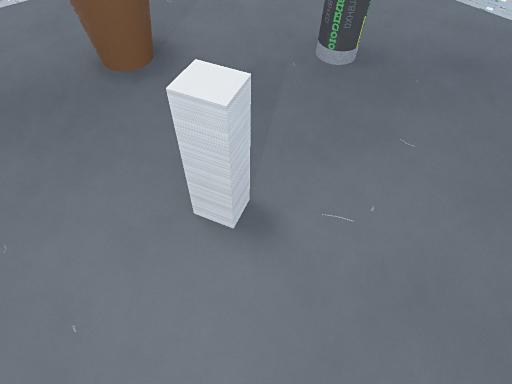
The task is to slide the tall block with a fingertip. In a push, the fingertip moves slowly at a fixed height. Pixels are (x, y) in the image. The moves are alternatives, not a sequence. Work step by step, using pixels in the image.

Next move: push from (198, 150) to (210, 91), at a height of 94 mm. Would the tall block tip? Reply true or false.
Center of mass: (217, 156)
The push is 94 mm up, and the edge of the base is 15 mm past the center of mass.
Tipping takes table friction over about 0.2, and most tables have more.
Answer: true

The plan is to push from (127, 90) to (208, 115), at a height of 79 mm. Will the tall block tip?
Center of mass: (217, 156)
The push is 79 mm up, and the edge of the base is 15 mm past the center of mass.
Tipping takes table friction over about 0.2, and most tables have more.
Answer: Yes.
